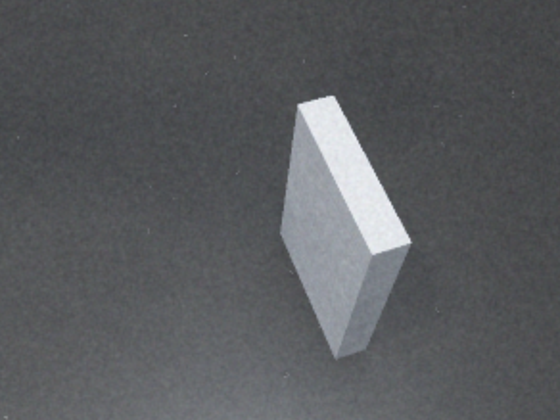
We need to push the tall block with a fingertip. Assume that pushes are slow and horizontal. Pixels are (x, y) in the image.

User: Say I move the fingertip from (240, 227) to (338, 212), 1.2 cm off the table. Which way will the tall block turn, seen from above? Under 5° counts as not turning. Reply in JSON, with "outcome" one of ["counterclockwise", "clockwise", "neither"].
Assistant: {"outcome": "clockwise"}
